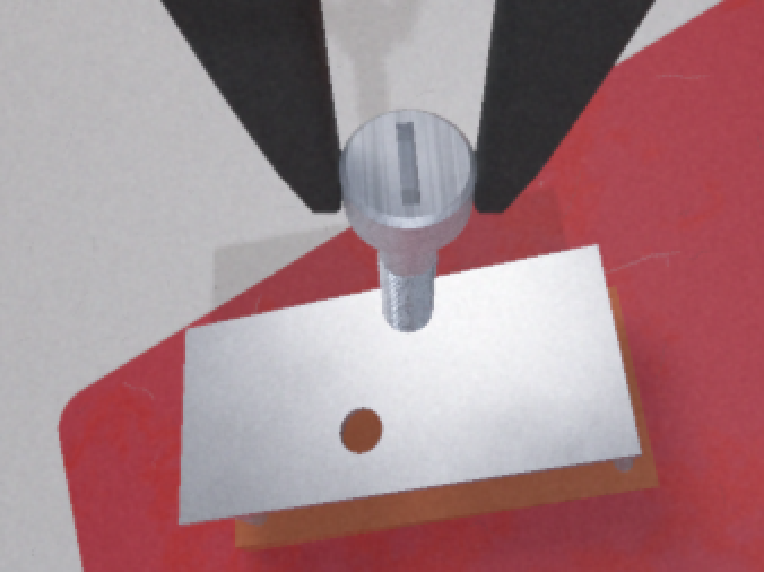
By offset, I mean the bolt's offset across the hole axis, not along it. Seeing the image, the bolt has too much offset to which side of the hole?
The right
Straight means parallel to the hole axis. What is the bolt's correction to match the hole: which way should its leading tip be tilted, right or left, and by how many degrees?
Right, 17 degrees
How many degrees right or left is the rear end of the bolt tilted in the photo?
17° right.
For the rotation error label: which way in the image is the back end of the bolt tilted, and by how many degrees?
Right, 17°
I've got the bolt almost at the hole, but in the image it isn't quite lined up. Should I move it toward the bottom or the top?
bottom
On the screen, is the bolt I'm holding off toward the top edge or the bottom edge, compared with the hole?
top
